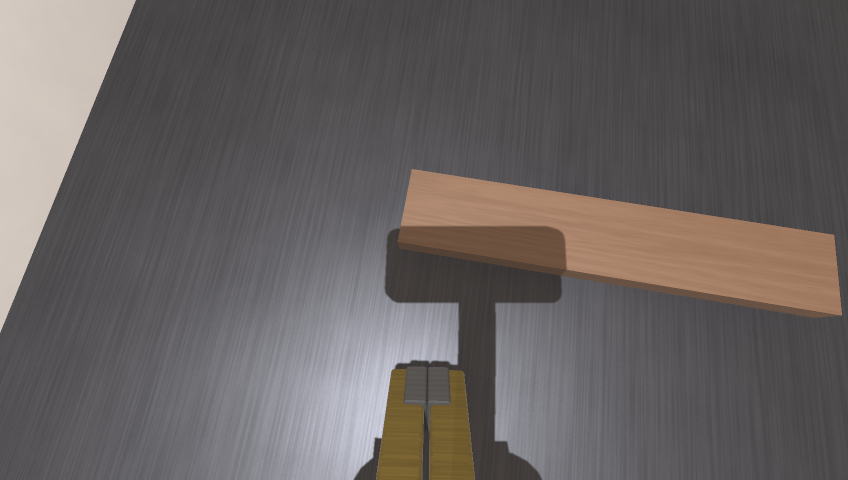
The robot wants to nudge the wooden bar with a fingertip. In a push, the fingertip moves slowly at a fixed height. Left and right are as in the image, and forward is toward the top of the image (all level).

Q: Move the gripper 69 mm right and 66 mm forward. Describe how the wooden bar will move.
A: It slides, and turns clockwise by about 10° (seen from above).

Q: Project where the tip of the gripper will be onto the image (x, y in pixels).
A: (578, 227)
